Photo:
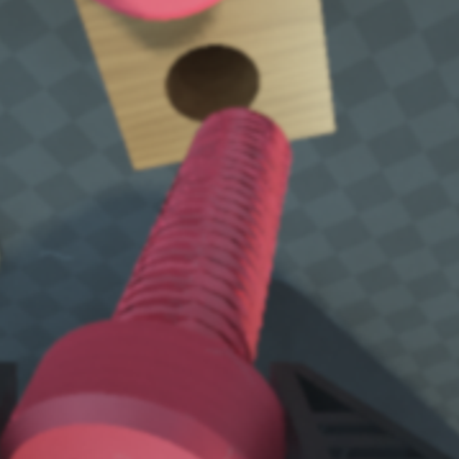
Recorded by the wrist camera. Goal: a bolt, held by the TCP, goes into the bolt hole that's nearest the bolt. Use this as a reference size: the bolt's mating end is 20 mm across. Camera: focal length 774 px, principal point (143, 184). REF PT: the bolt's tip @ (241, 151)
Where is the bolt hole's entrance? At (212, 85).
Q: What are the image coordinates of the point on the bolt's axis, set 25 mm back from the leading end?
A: (220, 218)
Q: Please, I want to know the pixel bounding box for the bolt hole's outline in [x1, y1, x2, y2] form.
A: [164, 43, 260, 123]
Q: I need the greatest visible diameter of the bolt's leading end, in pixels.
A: 93
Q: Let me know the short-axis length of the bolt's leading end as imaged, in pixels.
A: 81
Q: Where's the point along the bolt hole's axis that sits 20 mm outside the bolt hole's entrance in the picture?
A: (219, 142)
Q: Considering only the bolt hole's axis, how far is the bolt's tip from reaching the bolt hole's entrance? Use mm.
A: 23.1 mm
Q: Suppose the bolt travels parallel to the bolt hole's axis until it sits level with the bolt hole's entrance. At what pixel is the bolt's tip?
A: (231, 84)
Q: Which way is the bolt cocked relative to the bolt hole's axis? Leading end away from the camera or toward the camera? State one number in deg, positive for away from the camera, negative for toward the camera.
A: +14
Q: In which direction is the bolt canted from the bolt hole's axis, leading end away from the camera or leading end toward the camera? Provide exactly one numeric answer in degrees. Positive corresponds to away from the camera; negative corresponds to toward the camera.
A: +14
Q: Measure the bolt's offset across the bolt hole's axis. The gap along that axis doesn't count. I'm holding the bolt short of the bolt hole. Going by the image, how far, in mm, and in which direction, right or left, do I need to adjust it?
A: 4.1 mm, left
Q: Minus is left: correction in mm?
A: -4.1 mm
